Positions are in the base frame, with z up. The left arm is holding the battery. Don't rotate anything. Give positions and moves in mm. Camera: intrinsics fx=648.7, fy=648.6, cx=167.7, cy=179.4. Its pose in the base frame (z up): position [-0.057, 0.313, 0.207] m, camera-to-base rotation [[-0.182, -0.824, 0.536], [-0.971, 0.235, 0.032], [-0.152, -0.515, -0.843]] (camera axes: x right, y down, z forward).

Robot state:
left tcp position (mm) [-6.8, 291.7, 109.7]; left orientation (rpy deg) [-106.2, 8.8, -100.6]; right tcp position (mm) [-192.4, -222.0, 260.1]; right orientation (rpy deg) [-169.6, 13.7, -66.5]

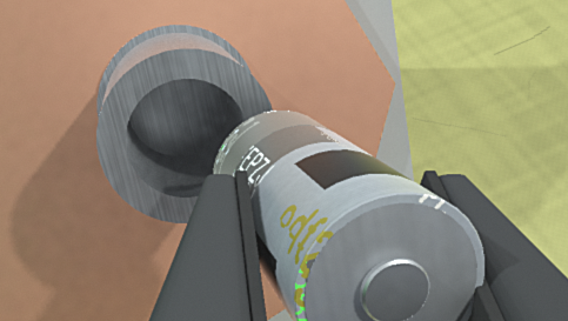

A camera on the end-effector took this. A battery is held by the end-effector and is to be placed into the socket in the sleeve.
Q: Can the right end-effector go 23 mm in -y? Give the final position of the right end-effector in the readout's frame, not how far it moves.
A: [-192.4, -245.0, 260.1]
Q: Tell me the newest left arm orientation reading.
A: [-106.2, 8.8, -100.6]
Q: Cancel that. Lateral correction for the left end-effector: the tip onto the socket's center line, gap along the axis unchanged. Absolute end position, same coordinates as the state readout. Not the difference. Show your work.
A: Now at [-6.8, 291.7, 109.7]
Move by [4.8, 15.6, 5.8]
x: -6.8 + 4.8 = -2.0
y: 291.7 + 15.6 = 307.3
z: 109.7 + 5.8 = 115.5
So: [-2.0, 307.3, 115.5]
